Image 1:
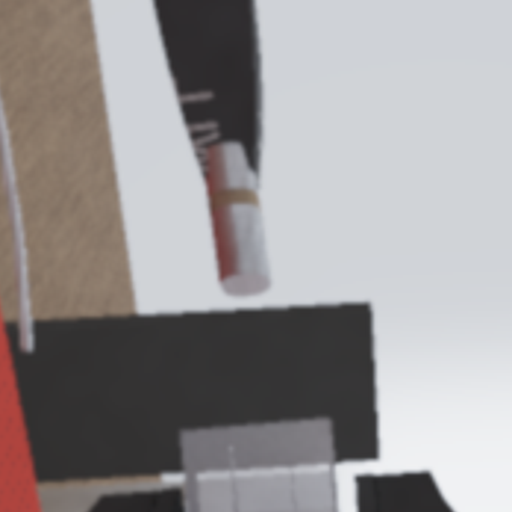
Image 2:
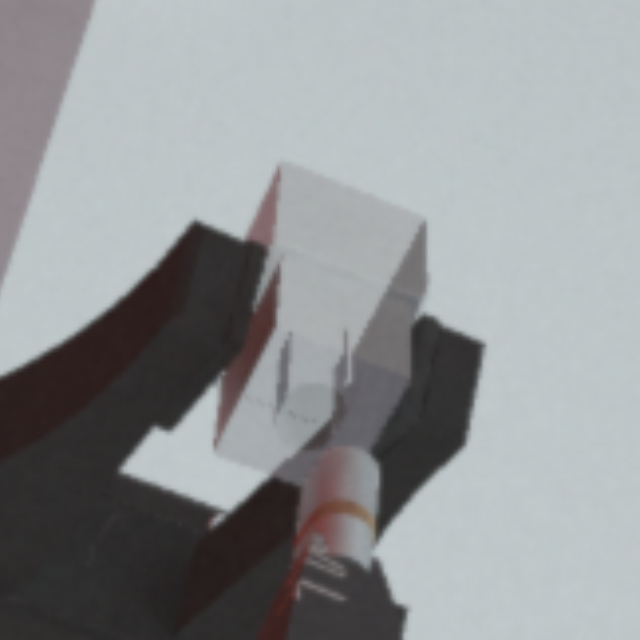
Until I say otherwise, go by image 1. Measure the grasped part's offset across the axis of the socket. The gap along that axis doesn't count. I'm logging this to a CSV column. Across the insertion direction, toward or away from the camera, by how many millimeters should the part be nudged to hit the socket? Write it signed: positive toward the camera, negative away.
9
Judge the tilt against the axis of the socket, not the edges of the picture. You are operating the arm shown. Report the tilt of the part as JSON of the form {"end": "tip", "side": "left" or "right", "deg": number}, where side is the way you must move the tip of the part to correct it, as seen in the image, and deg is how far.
{"end": "tip", "side": "left", "deg": 2.8}
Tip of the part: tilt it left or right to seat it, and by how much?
Left by 2.8°
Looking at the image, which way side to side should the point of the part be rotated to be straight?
Left
